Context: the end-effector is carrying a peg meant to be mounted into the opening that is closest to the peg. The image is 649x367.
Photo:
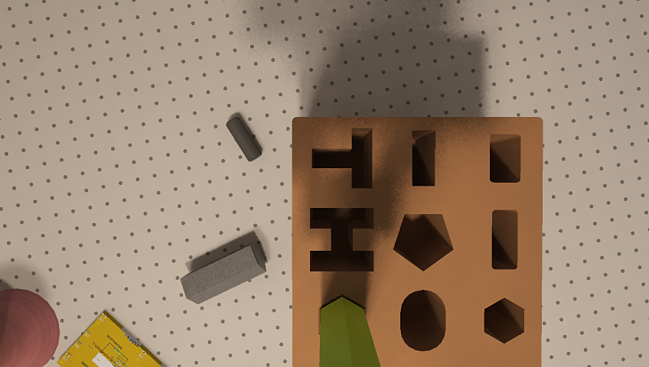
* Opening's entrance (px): (341, 320)
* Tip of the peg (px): (342, 321)
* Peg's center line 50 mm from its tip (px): (347, 366)
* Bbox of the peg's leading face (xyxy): [320, 298, 363, 344]
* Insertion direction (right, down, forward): [0.00, -0.01, 1.00]
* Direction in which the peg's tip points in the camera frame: [0.00, -0.01, 1.00]
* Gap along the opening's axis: 0 mm
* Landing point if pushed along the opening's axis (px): (342, 321)
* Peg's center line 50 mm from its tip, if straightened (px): (347, 366)
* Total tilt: 0.0 degrees
